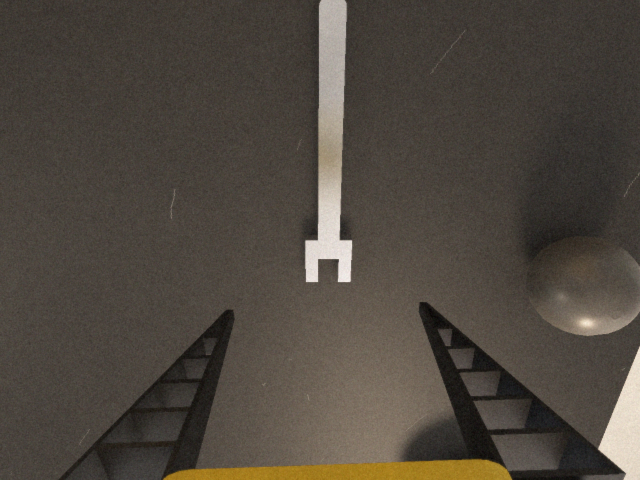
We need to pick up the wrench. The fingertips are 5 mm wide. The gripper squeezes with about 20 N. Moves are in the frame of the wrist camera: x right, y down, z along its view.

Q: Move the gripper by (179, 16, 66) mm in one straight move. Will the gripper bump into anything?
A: Yes.

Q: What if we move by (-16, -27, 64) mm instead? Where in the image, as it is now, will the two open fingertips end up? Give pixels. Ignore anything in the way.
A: (232, 249) and (366, 243)

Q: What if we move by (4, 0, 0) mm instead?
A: (243, 314) and (428, 307)
